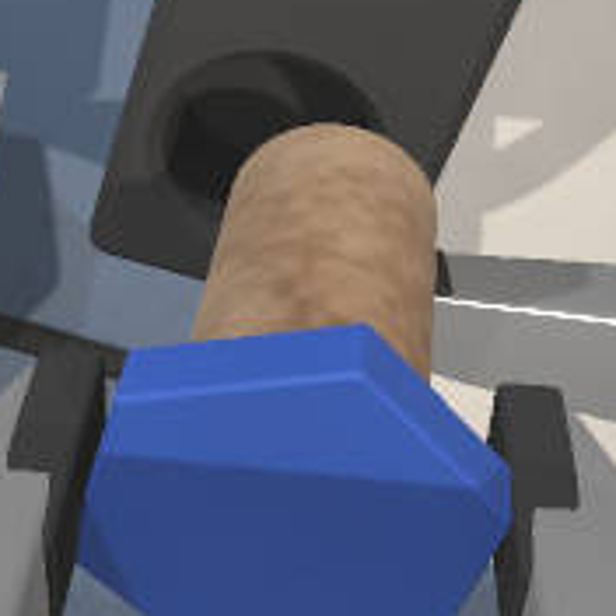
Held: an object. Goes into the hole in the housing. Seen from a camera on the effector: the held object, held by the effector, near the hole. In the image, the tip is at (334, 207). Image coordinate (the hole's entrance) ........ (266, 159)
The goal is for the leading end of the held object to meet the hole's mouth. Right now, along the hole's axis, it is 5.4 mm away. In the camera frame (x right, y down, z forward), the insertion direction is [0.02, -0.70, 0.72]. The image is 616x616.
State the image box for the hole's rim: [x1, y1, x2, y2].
[161, 65, 373, 246]

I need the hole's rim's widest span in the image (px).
213 px

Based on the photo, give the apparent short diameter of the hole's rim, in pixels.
180 px

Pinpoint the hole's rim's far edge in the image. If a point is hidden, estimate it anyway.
(260, 245)

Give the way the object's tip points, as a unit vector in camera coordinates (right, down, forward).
[0.07, -0.67, 0.74]

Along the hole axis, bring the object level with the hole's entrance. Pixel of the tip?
(335, 183)

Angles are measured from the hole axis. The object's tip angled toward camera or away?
away

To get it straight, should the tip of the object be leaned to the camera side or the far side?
Lean it 2° to the camera side.

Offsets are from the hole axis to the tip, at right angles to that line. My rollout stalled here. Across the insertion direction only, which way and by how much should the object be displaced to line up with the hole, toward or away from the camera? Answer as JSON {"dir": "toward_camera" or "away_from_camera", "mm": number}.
{"dir": "toward_camera", "mm": 2.7}

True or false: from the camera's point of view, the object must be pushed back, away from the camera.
False

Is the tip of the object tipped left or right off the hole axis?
right

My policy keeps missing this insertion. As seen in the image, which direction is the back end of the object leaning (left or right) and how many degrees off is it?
Left, 3 degrees
